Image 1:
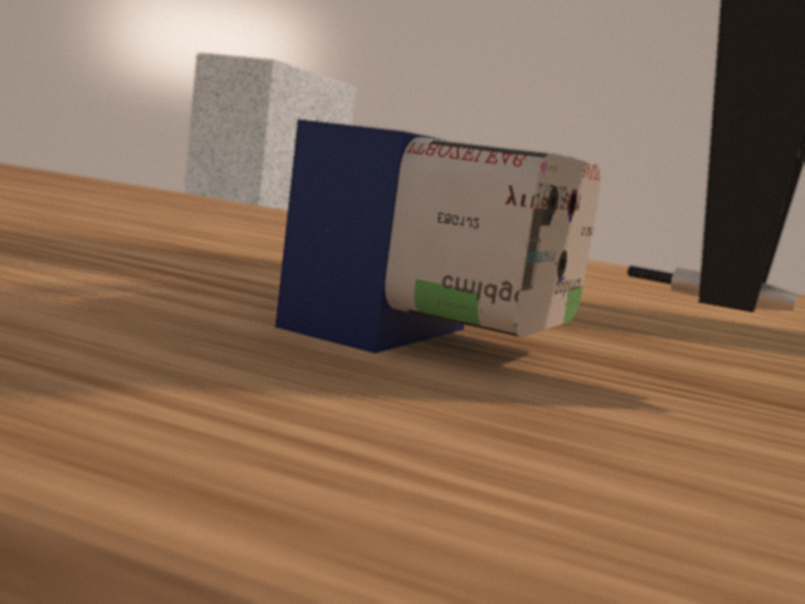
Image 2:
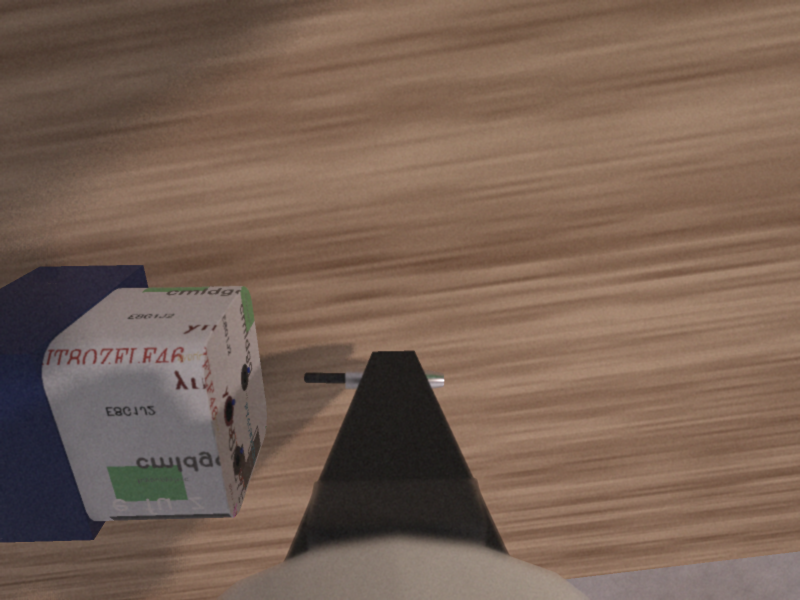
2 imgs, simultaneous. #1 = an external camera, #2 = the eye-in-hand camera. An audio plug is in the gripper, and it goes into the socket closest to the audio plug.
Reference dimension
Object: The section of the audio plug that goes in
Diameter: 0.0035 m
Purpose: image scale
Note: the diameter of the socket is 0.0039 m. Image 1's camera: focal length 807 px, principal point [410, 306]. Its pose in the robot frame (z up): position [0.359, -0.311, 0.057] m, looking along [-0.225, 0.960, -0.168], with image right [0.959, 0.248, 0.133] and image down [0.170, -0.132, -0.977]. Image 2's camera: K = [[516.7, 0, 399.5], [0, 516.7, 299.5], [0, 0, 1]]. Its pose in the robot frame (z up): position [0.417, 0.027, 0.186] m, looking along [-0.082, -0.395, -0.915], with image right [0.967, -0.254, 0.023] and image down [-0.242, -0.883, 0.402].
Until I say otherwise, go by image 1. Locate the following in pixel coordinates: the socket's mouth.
[562, 264]
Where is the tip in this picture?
[628, 270]
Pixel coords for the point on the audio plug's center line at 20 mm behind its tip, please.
[695, 283]
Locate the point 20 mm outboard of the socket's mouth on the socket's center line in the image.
[625, 275]
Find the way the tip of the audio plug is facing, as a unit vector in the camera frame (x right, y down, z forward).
[-0.84, -0.21, 0.49]
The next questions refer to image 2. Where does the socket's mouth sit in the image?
[244, 377]
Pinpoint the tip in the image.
[304, 377]
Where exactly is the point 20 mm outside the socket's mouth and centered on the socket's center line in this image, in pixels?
[303, 376]
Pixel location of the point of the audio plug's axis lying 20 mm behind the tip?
[363, 378]
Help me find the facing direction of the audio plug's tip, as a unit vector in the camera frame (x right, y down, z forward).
[-1.00, -0.02, -0.04]
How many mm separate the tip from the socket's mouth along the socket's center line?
20.6 mm
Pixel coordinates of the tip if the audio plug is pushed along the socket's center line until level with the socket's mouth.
[243, 378]
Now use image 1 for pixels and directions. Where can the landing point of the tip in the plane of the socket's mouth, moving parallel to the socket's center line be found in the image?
[563, 259]
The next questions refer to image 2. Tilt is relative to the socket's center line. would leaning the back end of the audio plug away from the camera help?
no
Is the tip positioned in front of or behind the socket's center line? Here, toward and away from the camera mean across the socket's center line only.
In front
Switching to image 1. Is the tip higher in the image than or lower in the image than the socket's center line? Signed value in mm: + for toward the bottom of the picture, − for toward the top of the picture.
-1.7
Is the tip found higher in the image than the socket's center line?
Yes
